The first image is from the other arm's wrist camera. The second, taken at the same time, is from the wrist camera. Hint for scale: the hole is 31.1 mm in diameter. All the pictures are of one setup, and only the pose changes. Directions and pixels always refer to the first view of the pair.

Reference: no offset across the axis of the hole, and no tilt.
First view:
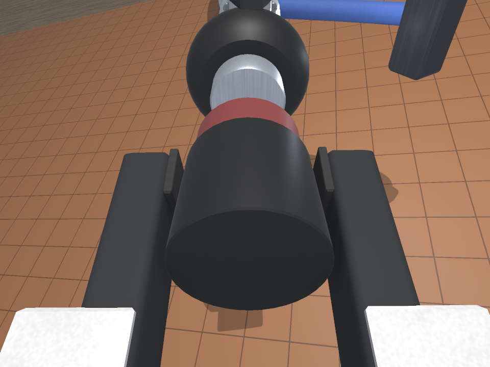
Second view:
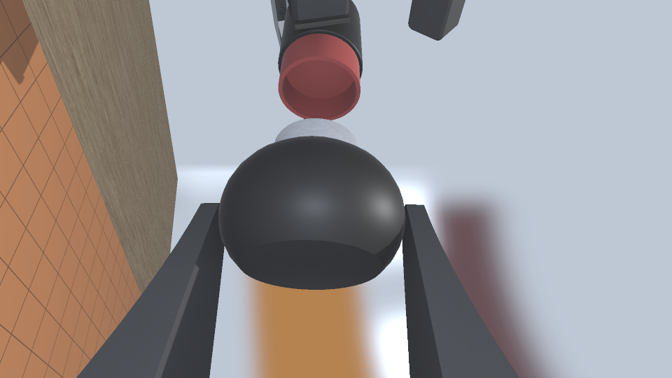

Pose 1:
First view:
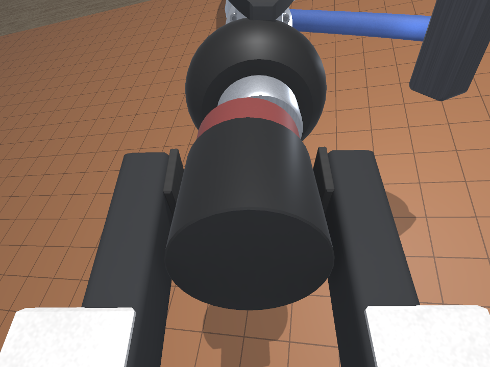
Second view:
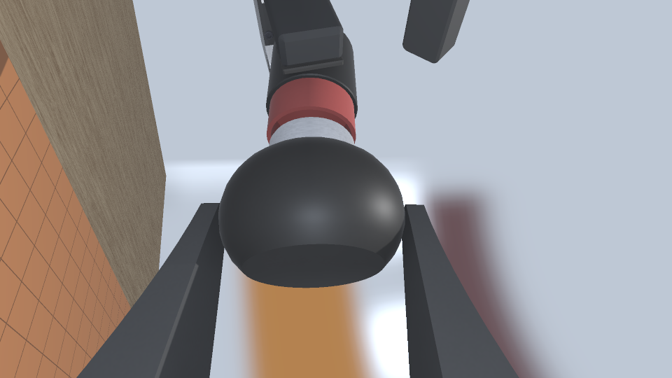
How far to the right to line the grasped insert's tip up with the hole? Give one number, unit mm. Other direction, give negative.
-4

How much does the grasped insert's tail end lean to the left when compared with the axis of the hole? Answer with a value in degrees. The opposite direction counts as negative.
1
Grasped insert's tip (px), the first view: (259, 134)
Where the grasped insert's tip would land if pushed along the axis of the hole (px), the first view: (259, 143)

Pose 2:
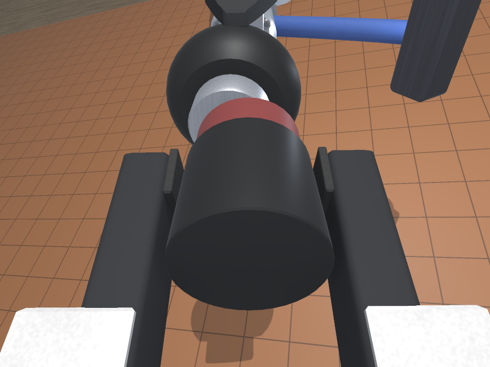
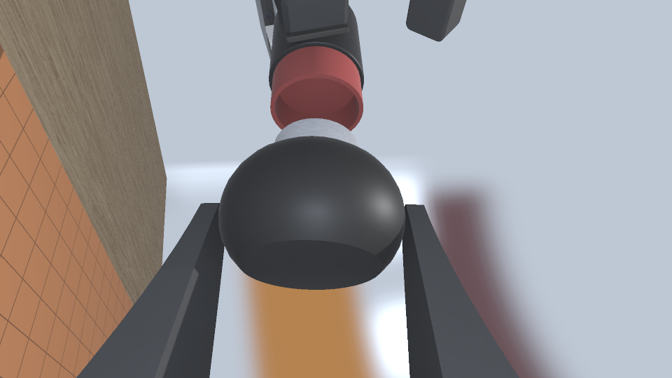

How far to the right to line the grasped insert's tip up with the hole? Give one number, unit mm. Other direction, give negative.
7

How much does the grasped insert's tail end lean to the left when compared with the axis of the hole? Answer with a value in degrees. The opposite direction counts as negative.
-1
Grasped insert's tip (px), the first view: (229, 129)
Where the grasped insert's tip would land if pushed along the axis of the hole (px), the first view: (228, 146)

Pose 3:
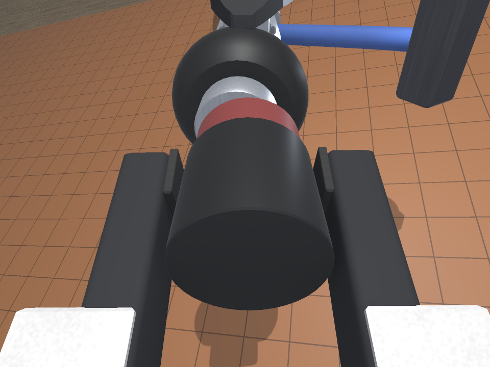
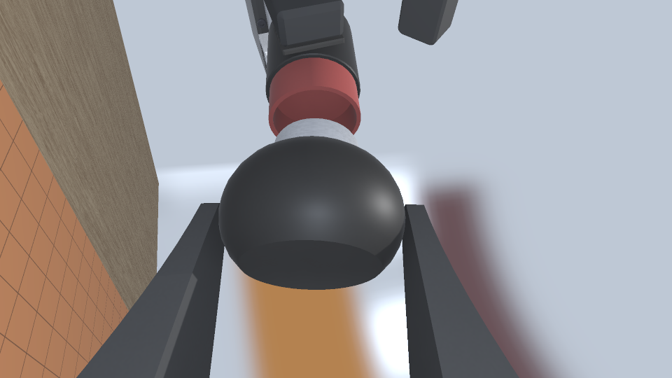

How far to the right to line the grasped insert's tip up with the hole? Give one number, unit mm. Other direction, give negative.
4

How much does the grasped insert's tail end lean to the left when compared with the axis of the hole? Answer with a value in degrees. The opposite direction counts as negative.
-2
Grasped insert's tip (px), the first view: (236, 131)
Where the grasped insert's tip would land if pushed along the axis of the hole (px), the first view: (236, 145)

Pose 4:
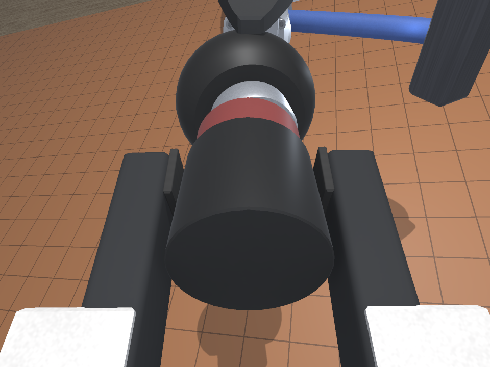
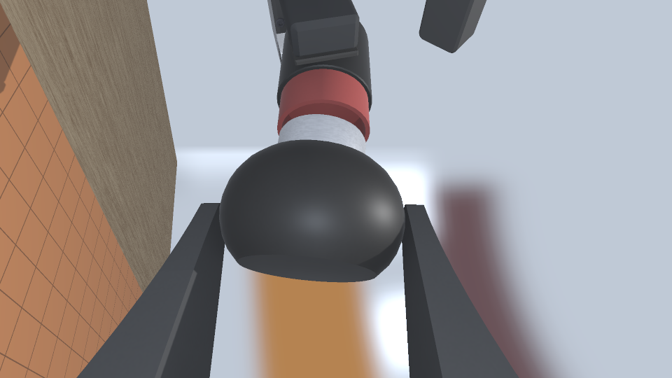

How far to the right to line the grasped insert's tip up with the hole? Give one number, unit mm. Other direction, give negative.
-2

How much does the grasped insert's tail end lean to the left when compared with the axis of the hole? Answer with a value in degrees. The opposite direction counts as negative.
6
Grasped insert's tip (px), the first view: (255, 137)
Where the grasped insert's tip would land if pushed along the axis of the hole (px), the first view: (255, 145)

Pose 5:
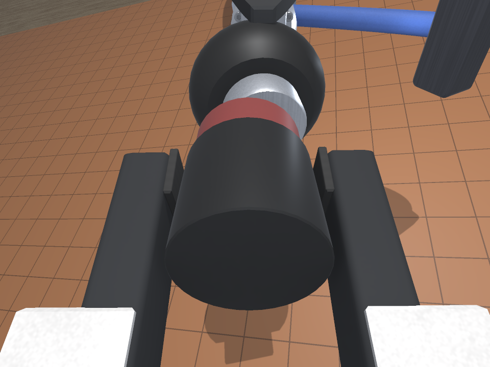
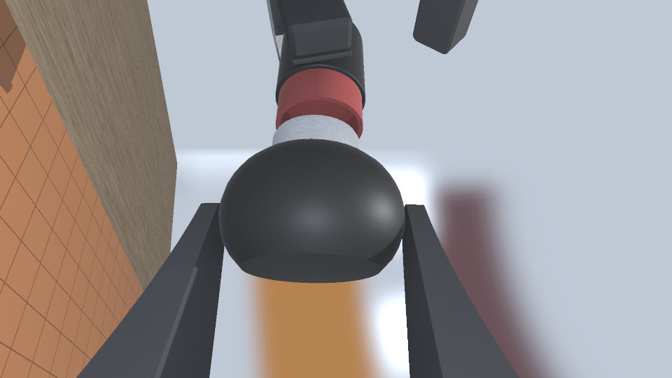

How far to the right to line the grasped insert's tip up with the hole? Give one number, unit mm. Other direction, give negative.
-6

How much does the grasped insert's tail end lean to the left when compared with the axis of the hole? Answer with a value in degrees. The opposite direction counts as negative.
4
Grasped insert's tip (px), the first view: (265, 129)
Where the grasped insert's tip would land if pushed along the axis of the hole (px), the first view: (266, 146)
